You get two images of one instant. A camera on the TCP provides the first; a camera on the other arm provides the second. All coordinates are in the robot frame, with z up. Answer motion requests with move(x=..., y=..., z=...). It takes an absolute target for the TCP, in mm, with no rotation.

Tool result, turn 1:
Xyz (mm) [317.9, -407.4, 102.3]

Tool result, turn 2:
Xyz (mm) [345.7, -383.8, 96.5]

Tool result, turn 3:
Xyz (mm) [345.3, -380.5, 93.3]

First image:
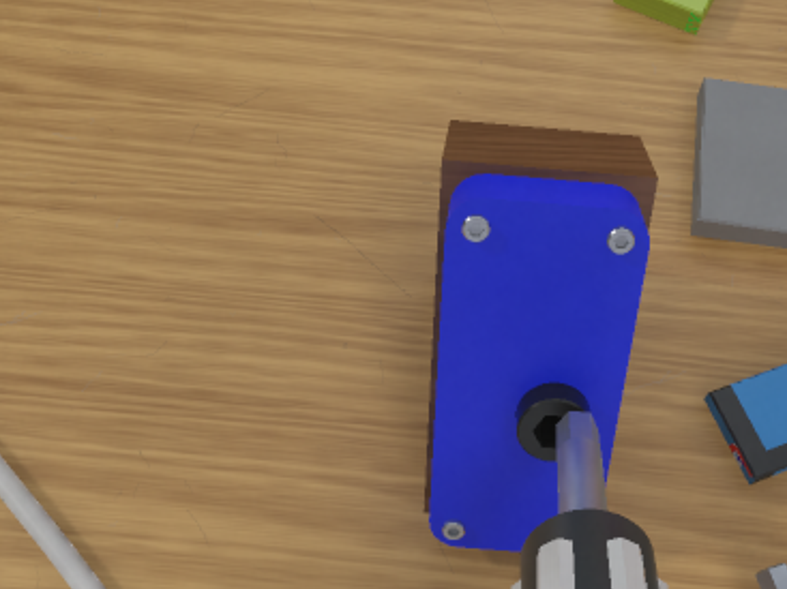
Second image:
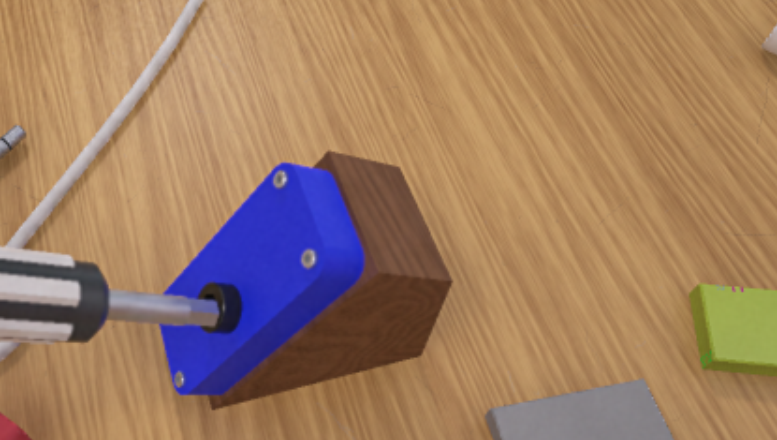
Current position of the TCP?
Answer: [345.3, -380.5, 93.3]
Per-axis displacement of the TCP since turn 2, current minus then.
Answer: [-0.4, 3.3, -3.2]
